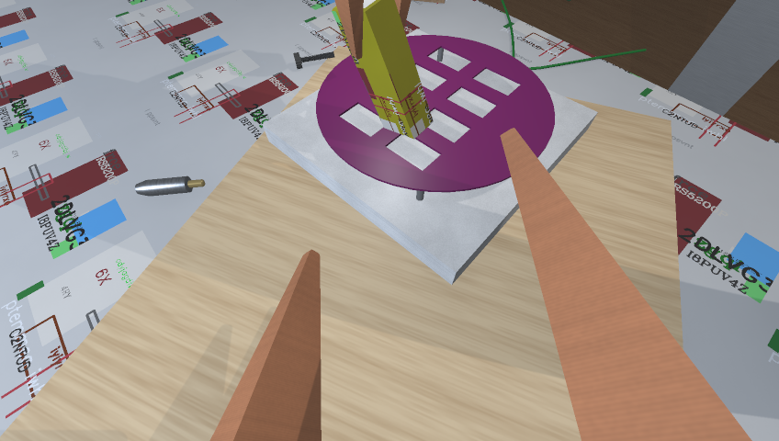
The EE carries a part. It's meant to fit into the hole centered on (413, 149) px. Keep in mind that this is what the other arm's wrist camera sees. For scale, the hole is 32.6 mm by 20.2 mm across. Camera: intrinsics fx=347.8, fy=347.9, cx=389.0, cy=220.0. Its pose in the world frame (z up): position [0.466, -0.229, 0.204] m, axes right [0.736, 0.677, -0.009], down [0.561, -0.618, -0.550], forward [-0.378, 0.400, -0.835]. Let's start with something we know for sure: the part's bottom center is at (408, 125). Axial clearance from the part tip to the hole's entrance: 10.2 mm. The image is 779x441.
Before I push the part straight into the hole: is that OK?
No. Tilt the part's tail end 20° right and 6° closer to the camera, pivoting on its bottom. Twist it 4° counterclockwise, as seen from its tail end. Shift the part 4.0 mm right and 11.2 mm closer to the camera. Then push it straight in.
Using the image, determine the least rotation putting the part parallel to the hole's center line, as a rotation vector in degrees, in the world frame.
[-8, 20, 0]
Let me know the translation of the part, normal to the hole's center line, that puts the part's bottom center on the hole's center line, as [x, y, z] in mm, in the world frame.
[10.1, -6.3, 0.0]
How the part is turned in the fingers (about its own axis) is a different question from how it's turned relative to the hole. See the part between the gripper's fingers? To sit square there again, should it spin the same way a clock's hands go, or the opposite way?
It should spin the same way as a clock's hands, by 6°.
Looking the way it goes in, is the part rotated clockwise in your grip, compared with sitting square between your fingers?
No
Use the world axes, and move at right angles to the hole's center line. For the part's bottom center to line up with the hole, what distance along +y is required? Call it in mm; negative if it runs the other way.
-6.3
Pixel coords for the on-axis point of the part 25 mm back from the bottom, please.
(395, 92)
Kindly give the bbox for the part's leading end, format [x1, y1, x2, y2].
[386, 114, 431, 139]
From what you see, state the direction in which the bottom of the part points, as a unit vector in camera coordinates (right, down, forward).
[0.35, 0.62, 0.71]
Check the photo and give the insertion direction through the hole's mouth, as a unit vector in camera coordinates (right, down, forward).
[0.01, 0.55, 0.83]
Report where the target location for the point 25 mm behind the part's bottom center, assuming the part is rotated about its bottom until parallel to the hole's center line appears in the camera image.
(409, 93)
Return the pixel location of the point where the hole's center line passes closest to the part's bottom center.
(413, 138)
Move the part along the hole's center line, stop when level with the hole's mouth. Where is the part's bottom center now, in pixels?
(407, 137)
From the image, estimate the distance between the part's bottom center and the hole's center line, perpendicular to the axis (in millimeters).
11.9
